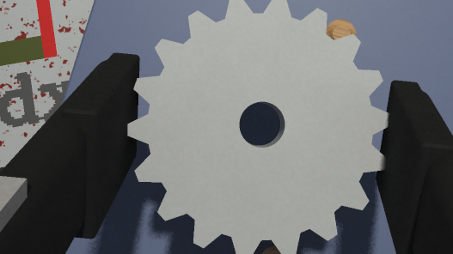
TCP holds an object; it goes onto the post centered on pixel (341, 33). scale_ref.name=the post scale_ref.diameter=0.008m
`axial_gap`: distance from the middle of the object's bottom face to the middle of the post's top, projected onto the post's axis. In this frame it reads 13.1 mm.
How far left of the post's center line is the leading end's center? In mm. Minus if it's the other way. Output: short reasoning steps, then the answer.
Leading end at (259, 124), post at (341, 33)
Gap along the axis ≈ 13.1 mm
Pushed straight on, it lands at (258, 125)
Its miss has a component of 83.6 px left
Scale that way ≈ 4.05 px/mm
Offset = 83.6 / 4.05 = 20.6 mm
So: 20.6

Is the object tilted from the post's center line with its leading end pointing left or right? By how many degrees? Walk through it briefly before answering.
Leading end at (259, 124)
10 mm back along its center line: (262, 124)
If it were straight, that would be at (260, 123)
The difference has a component of 2.1 px right
At about 4.84 px/mm, that's 2.1 / 4.84 = 0.4 mm
Its top leans asin(0.4 / 10) = 2° that way, so its leading end points left
So: 2° left

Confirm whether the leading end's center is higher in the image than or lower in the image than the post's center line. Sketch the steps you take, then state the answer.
Leading end at (259, 124), post at (341, 33)
Gap along the axis ≈ 13.1 mm
Pushed straight on, it lands at (258, 125)
Its miss has a component of 91.5 px down in the image
Scale that way ≈ 4.04 px/mm
Offset = 91.5 / 4.04 = 22.6 mm
So: lower
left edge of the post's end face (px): (332, 33)
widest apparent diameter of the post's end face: 18 px
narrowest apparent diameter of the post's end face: 18 px
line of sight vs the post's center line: 12°
